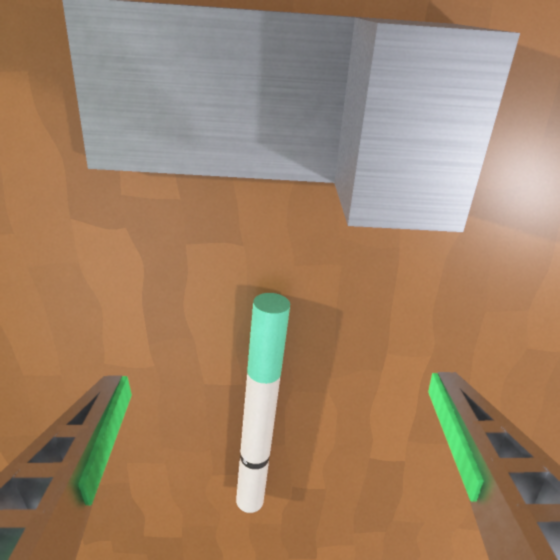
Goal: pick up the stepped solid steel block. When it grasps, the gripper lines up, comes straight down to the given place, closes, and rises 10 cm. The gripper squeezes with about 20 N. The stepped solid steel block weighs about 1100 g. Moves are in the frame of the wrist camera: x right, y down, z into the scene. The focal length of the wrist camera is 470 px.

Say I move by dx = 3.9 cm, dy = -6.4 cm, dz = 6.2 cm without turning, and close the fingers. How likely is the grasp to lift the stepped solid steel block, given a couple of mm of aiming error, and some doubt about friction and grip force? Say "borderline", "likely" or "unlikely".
borderline

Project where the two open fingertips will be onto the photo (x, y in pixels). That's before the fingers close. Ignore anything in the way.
(292, 169) and (482, 167)

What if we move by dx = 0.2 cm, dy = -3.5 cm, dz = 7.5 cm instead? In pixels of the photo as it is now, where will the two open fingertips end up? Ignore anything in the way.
(196, 253) and (373, 251)

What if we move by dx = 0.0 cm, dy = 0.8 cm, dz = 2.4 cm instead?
(157, 394) and (402, 392)
